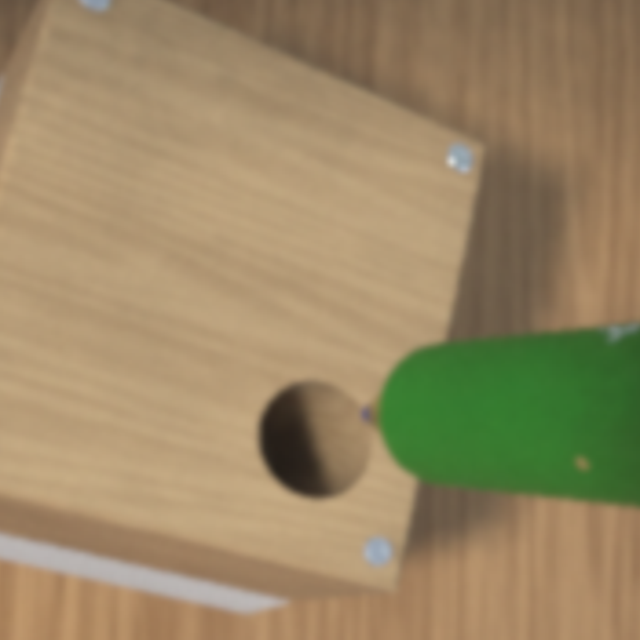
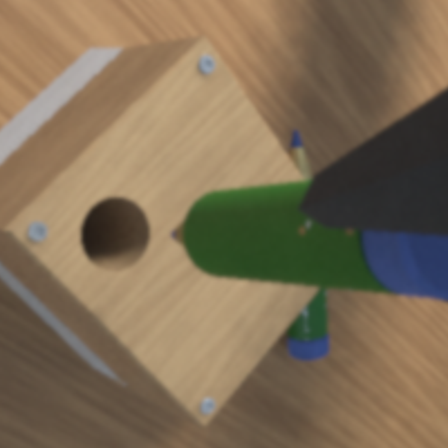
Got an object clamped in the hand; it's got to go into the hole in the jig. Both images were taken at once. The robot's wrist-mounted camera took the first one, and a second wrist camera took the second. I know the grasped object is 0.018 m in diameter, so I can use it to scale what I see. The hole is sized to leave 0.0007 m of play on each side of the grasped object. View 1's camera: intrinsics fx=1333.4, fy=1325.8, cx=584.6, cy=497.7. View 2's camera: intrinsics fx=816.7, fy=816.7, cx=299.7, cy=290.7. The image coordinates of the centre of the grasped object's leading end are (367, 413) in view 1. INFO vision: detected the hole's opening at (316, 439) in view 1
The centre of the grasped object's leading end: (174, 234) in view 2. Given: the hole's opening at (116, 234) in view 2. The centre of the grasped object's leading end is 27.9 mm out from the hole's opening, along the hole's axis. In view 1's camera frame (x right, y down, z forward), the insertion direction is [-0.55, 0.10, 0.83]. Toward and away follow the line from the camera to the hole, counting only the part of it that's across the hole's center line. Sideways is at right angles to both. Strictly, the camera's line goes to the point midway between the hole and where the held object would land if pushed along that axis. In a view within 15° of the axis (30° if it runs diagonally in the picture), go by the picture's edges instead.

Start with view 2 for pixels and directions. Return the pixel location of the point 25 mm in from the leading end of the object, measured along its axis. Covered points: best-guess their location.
(221, 233)

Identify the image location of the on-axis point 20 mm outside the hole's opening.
(152, 243)

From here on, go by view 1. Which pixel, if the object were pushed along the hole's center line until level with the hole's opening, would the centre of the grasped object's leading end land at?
(295, 439)

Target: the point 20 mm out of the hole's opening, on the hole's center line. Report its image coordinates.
(367, 421)

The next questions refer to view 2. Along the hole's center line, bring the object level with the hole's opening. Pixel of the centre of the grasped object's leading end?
(122, 222)

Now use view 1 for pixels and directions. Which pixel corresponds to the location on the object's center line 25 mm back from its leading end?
(442, 414)

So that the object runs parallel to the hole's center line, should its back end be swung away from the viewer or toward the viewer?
Away

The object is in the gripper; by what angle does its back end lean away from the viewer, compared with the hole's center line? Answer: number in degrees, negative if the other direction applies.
-5

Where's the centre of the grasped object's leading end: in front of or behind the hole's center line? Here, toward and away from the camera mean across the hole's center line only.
In front

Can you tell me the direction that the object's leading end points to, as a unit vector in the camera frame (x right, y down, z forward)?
[-0.51, -0.06, 0.86]

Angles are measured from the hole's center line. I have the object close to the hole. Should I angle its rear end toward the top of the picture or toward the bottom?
Top

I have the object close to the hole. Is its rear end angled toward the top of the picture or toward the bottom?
Bottom
